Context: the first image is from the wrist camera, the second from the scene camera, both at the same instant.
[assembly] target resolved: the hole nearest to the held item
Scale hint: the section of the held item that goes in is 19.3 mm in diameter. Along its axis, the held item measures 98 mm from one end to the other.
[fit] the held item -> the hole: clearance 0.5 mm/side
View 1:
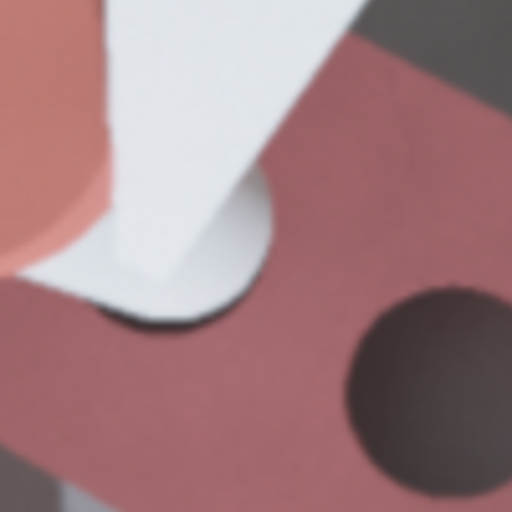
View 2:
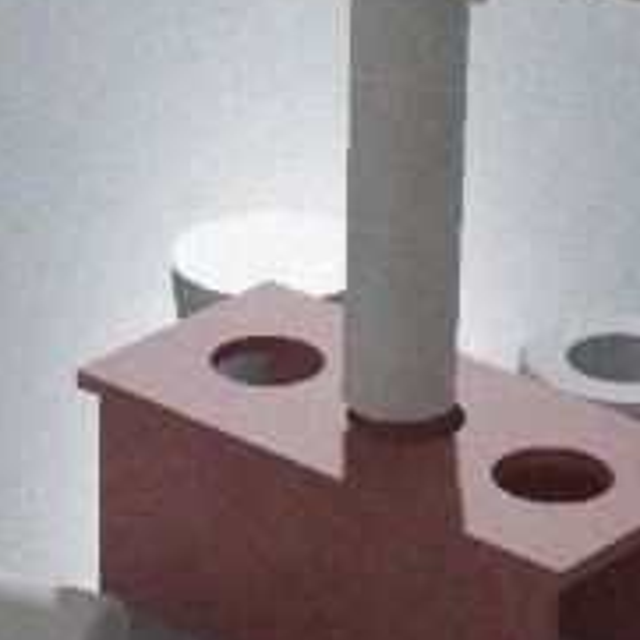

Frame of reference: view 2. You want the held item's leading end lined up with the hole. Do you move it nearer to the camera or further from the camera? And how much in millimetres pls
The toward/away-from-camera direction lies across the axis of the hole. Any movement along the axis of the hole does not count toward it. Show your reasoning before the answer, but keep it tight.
Tip at (398, 400), hole at (406, 416)
Gap along the axis ≈ 3.2 mm
Pushed straight in, it lands at (398, 417)
Its miss has a component of 1.9 px nearer to the camera
Scale that way ≈ 2.67 px/mm
Offset = 1.9 / 2.67 = 0.7 mm
Answer: 0.7 mm further
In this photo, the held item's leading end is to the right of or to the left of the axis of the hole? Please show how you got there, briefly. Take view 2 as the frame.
Tip at (398, 400), hole at (406, 416)
Gap along the axis ≈ 3.2 mm
Pushed straight in, it lands at (398, 417)
Its miss has a component of 7.7 px to the left
Scale that way ≈ 5.91 px/mm
Offset = 7.7 / 5.91 = 1.3 mm
Answer: Left
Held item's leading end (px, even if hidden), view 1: (172, 217)
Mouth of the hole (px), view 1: (165, 230)
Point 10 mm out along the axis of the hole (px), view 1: (148, 221)
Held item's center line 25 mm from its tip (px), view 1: (129, 192)
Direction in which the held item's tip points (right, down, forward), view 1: [0.17, 0.11, 0.98]
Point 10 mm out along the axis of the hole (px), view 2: (407, 363)
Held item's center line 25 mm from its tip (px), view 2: (402, 266)
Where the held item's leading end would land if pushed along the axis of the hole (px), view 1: (177, 220)
